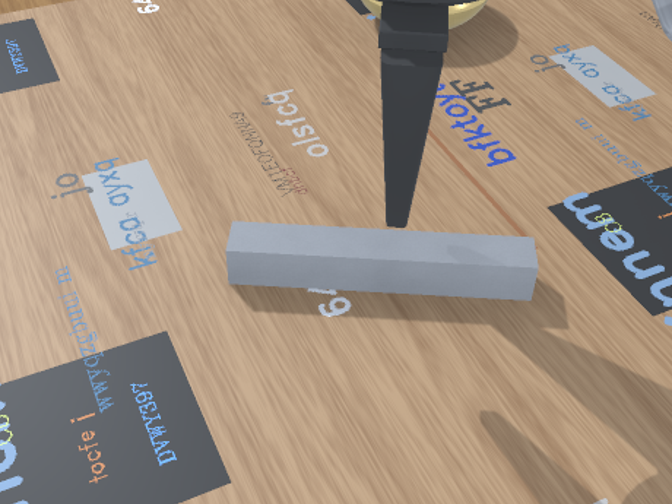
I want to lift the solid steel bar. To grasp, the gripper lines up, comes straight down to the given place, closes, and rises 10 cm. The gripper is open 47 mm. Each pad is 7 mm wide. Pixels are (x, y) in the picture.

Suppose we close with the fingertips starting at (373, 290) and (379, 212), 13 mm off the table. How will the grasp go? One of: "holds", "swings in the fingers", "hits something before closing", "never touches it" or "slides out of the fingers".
holds
